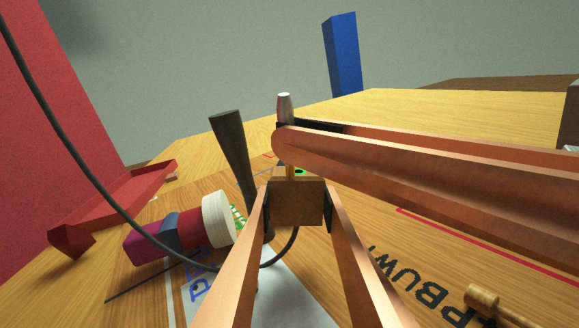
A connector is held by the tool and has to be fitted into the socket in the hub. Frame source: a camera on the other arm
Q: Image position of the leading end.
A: (290, 176)
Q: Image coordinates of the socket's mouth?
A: (298, 171)
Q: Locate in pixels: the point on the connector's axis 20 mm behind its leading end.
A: (288, 146)
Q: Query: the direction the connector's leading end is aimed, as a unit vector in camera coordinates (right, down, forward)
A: [0.07, 0.83, 0.55]
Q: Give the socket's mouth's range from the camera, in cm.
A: 14.3 cm
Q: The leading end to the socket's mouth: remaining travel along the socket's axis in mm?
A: 0.5 mm
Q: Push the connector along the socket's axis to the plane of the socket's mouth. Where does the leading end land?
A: (290, 176)
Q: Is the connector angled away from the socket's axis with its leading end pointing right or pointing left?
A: right
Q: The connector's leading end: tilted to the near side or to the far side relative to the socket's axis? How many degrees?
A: far side, 11 degrees
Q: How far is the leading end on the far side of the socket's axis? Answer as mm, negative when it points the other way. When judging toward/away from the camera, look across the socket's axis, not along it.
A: -8.2
